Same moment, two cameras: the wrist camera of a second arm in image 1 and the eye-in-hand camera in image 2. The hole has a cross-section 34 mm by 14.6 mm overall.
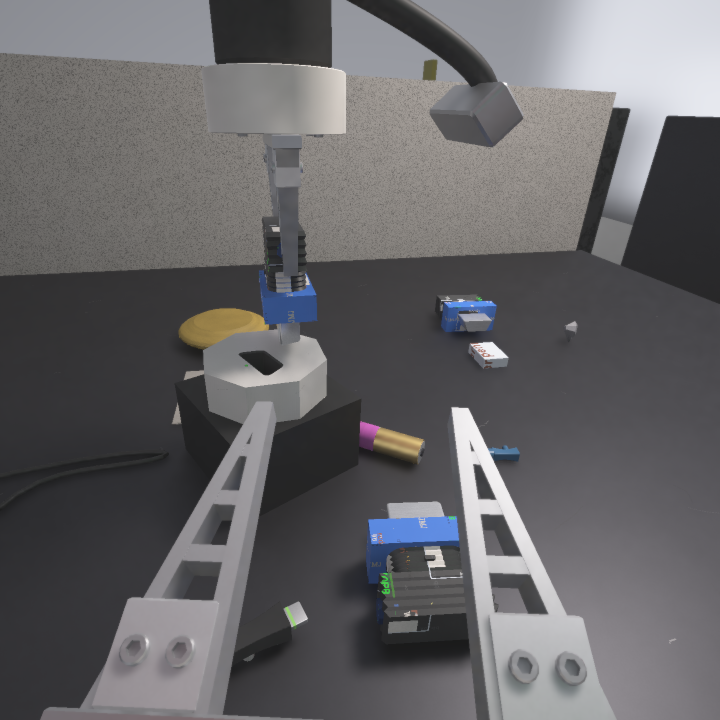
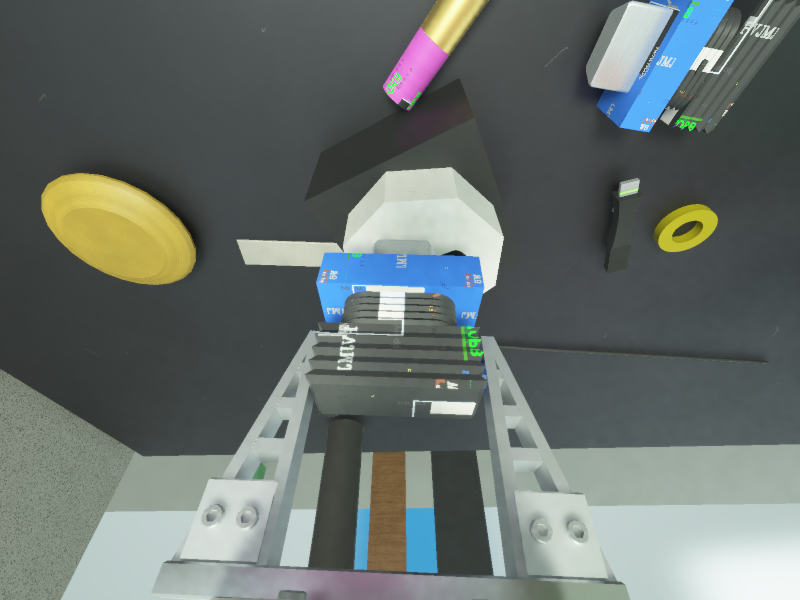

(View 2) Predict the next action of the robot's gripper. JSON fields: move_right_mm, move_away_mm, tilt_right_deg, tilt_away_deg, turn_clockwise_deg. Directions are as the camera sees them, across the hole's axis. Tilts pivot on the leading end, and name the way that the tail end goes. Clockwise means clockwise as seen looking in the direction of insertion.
{"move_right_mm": 16.4, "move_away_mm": 19.9, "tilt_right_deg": 2, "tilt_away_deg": -1, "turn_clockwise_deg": -27}
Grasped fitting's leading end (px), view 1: [288, 335]
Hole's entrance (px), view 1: [262, 360]
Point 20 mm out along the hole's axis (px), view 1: [260, 331]
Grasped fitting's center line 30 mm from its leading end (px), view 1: [286, 291]
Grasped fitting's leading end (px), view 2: [402, 251]
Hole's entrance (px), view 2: [438, 269]
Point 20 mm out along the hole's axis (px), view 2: [442, 298]
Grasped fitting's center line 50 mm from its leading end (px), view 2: [398, 343]
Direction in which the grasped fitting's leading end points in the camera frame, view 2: [0.04, -0.74, 0.67]
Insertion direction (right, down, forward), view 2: [0.00, -0.73, 0.68]
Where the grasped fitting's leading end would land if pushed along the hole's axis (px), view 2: [402, 239]
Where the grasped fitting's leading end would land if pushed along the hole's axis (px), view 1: [288, 346]

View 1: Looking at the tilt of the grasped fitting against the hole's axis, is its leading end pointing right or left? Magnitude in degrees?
Right, 1°
